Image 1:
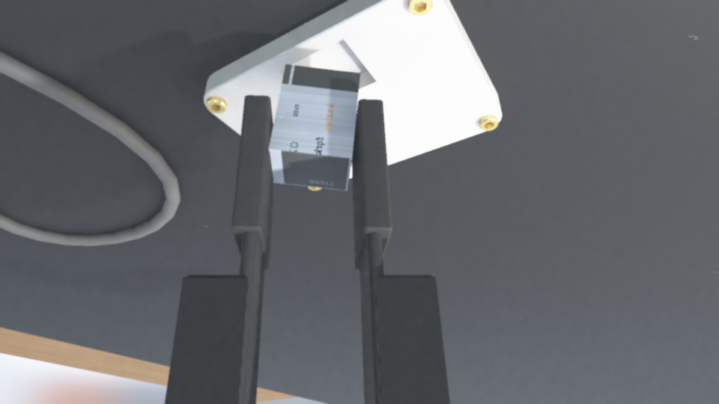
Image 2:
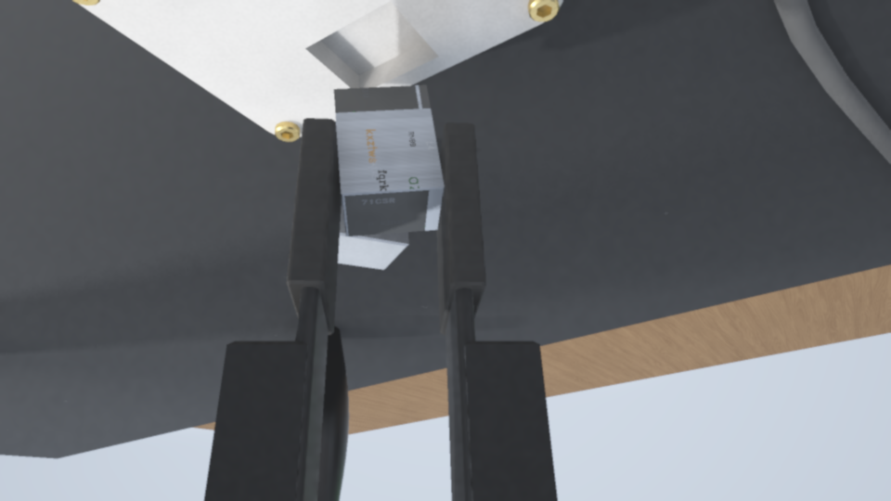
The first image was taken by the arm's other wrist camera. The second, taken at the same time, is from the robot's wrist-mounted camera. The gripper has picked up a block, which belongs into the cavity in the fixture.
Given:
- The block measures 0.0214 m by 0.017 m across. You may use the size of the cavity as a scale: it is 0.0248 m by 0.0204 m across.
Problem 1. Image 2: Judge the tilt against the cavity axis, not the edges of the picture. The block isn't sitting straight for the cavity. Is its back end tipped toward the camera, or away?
Toward
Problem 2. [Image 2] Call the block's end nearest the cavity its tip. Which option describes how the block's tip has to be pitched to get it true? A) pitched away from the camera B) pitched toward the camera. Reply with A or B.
B
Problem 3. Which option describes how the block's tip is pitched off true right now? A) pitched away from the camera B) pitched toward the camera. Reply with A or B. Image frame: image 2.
A
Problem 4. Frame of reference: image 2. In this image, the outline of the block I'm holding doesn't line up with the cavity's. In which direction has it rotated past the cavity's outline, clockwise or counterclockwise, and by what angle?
Clockwise, 36°.
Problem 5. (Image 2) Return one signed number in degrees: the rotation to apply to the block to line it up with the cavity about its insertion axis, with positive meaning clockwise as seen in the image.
-36
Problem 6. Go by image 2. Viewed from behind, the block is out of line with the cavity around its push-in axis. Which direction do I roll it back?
Counterclockwise
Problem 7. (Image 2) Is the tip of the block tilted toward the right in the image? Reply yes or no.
no
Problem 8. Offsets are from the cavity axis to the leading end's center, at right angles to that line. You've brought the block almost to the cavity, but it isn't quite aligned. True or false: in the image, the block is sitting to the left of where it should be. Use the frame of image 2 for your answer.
False
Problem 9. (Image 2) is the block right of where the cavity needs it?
yes
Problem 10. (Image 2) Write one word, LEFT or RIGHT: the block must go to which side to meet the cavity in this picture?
LEFT
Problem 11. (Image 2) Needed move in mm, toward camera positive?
7.0 mm
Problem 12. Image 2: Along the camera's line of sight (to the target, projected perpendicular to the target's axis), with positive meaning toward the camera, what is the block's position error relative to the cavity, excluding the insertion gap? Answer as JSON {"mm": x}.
{"mm": -7.0}
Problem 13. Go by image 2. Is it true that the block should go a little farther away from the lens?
No
